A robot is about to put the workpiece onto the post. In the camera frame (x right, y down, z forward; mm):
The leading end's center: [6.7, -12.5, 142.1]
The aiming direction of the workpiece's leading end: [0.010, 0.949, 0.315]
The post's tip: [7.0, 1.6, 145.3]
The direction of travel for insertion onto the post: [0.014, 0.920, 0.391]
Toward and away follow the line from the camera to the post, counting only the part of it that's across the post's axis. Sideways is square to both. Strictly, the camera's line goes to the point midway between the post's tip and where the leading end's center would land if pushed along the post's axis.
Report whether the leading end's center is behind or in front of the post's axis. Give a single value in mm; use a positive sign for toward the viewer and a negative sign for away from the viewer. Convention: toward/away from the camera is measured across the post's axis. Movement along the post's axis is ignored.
-2.6

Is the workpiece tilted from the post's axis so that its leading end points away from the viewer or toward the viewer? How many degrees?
Toward, 5°

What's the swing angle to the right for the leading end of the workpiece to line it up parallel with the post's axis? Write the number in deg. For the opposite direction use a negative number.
0
